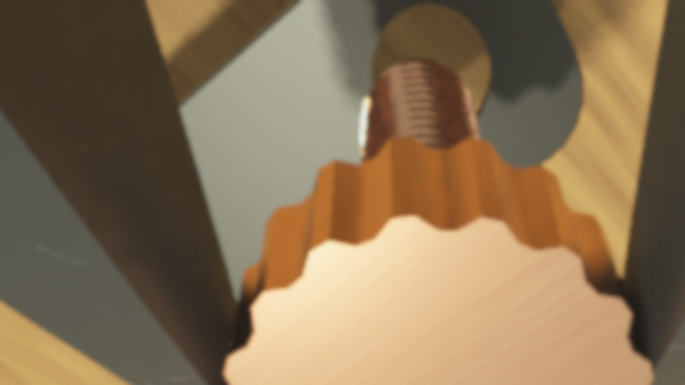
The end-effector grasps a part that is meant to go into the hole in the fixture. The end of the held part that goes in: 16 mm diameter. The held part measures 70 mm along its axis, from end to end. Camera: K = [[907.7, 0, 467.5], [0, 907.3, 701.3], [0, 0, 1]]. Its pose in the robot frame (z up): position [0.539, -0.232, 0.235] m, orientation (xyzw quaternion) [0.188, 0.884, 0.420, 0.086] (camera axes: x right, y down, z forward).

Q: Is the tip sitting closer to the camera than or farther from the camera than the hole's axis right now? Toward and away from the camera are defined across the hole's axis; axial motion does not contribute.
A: farther
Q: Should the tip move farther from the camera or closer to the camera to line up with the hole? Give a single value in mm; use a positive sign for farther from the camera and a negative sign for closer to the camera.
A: -3.4
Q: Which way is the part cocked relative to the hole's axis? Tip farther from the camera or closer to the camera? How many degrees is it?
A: closer, 1°
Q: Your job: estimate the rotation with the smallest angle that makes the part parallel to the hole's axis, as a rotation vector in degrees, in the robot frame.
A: [3, 2, 0]
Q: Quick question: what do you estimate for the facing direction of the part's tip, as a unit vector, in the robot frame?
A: [0.04, -0.05, -1.00]
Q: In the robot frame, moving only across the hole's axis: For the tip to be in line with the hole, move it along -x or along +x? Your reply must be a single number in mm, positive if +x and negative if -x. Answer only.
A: -2.7
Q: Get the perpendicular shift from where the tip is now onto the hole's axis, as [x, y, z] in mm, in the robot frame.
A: [-2.7, -2.3, 0.0]
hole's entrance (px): [431, 77]
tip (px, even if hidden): [419, 122]
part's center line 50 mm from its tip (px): [433, 317]
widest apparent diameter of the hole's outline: 139 px
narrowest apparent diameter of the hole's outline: 118 px
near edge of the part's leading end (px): [423, 61]
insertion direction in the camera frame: [-0.01, -0.77, 0.63]
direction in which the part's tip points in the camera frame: [-0.06, -0.79, 0.61]
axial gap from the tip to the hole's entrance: 7.3 mm
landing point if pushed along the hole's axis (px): [421, 103]
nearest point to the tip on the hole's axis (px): [430, 95]
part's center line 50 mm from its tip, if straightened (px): [406, 303]
